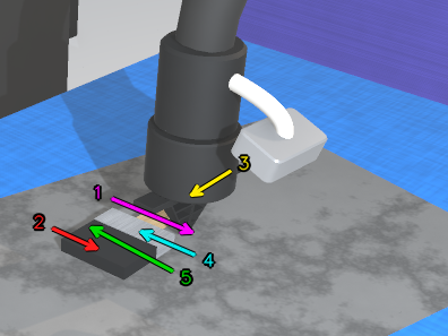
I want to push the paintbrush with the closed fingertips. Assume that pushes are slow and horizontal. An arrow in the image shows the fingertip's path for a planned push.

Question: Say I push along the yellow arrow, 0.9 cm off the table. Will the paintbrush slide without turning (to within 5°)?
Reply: Yes.

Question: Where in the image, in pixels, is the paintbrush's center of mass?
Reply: (139, 229)

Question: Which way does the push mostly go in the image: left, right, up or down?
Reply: left

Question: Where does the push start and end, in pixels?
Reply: From (229, 171) to (191, 194)
